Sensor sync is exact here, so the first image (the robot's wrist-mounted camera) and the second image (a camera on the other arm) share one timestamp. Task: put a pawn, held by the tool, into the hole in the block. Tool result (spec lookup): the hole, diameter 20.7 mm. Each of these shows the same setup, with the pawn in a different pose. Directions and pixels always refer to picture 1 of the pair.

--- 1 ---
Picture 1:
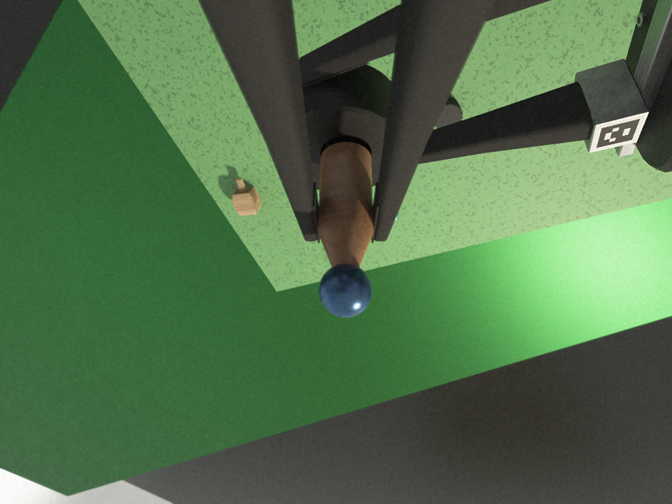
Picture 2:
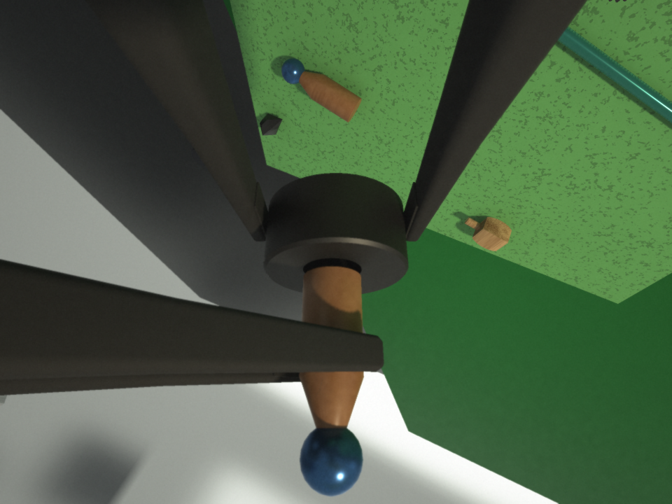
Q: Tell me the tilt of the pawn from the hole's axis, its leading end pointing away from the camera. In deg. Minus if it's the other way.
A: 0
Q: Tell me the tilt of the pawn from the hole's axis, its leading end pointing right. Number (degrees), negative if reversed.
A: 0
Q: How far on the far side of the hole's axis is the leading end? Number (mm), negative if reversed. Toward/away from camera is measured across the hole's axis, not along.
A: 0
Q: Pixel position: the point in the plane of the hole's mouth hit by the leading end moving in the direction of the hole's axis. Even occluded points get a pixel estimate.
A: (345, 153)
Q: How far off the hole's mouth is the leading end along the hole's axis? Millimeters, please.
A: 2 mm

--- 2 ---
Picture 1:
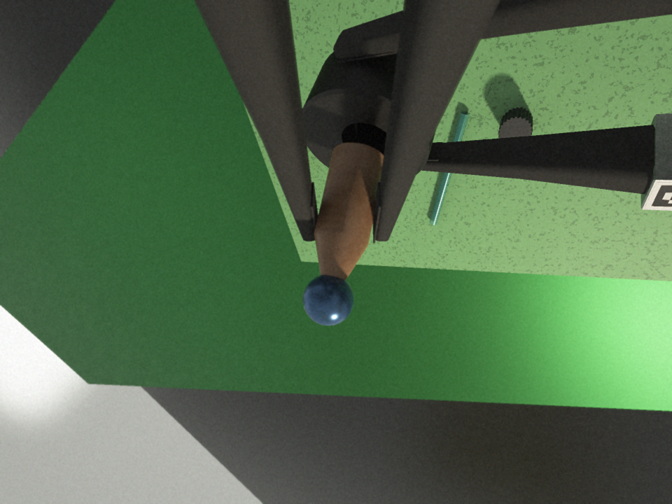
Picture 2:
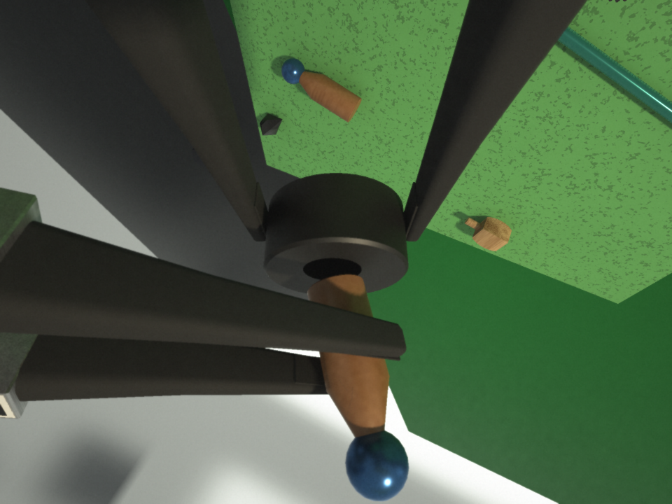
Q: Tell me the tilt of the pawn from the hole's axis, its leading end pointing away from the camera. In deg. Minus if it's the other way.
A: -10
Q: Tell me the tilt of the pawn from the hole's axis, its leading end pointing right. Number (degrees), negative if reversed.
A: -8
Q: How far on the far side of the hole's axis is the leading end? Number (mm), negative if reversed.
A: 2
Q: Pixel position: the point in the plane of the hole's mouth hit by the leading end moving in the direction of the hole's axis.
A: (362, 145)
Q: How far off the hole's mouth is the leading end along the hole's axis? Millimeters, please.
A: 5 mm

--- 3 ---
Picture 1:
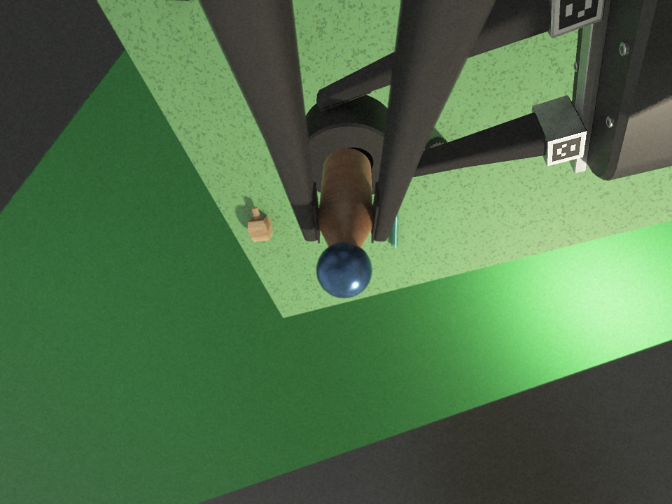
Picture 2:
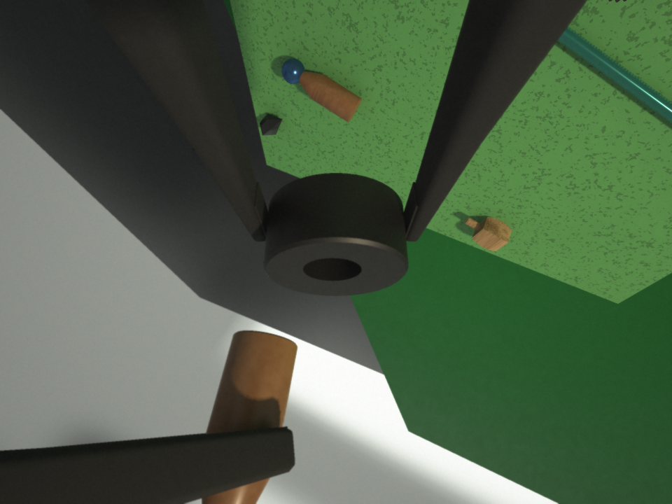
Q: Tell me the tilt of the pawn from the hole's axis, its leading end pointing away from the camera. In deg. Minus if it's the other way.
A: 9
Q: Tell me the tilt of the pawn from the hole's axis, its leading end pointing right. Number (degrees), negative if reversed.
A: 0
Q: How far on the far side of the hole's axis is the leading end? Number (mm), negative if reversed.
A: -21
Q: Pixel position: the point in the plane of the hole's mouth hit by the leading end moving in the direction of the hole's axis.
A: (347, 129)
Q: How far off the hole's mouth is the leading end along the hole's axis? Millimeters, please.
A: 26 mm

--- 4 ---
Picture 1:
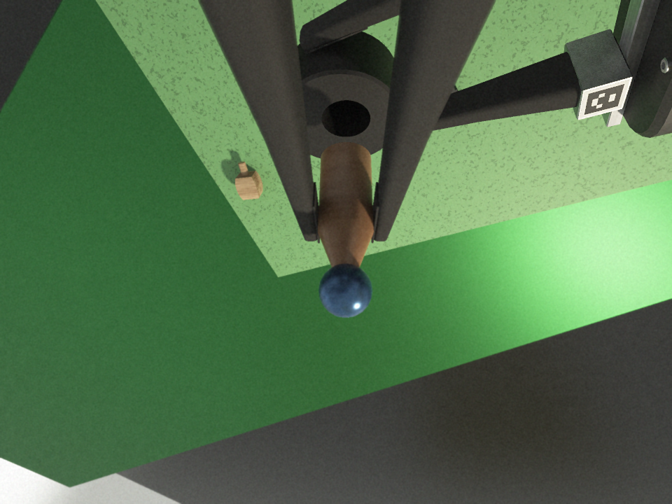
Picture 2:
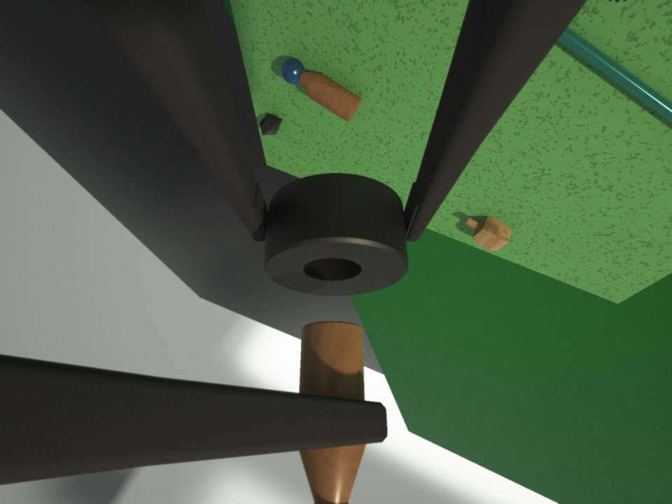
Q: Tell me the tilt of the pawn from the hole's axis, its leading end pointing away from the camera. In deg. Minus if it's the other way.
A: 0
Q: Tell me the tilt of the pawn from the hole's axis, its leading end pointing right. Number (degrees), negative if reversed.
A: 0
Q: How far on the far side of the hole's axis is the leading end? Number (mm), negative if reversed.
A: 0
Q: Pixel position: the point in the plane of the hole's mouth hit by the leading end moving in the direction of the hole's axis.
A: (346, 119)
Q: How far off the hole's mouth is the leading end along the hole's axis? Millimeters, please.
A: 21 mm

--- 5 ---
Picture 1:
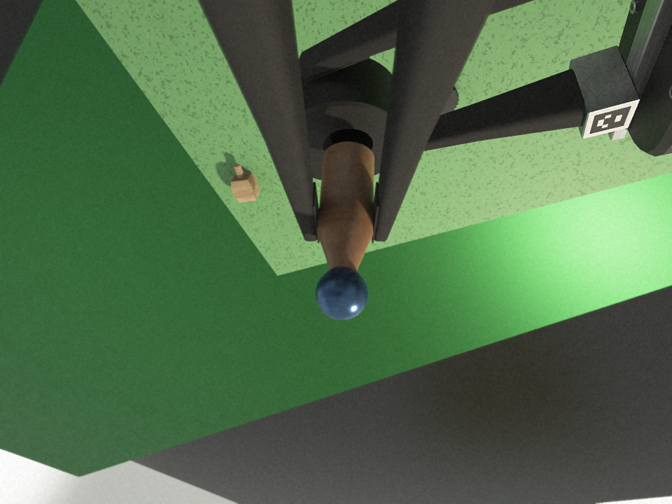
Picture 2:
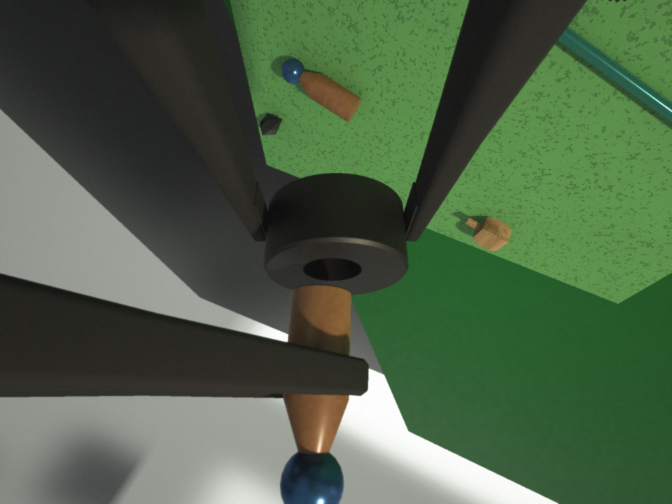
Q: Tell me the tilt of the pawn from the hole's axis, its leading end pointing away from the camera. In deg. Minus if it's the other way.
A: 0
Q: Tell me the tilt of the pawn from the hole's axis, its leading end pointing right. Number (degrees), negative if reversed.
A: 4
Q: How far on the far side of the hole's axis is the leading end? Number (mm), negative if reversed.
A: -4
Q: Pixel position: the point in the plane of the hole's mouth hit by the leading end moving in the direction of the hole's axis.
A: (348, 139)
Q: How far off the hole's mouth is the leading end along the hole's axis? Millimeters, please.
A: 9 mm

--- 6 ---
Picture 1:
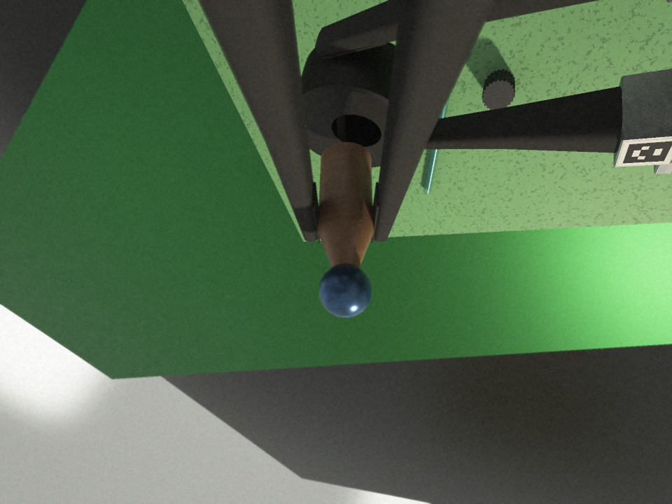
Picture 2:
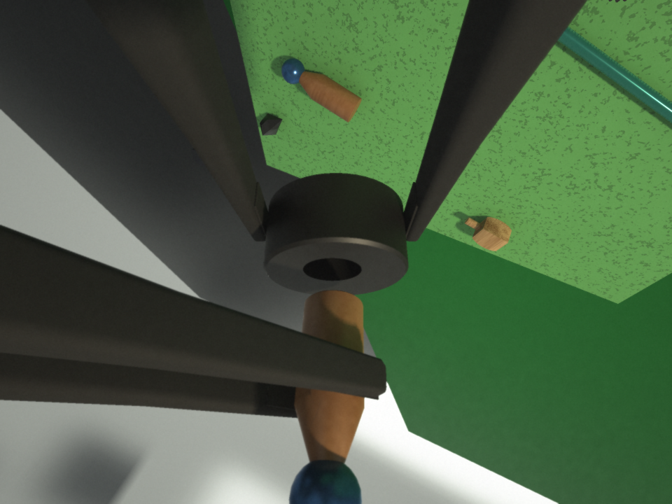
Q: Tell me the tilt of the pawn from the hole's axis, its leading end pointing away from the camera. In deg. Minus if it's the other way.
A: 9
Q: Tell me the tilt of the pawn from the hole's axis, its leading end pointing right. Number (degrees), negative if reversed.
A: -11
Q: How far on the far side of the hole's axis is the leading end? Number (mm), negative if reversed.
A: 2
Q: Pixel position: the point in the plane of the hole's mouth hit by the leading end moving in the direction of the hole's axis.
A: (352, 133)
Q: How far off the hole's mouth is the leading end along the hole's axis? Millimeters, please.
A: 12 mm
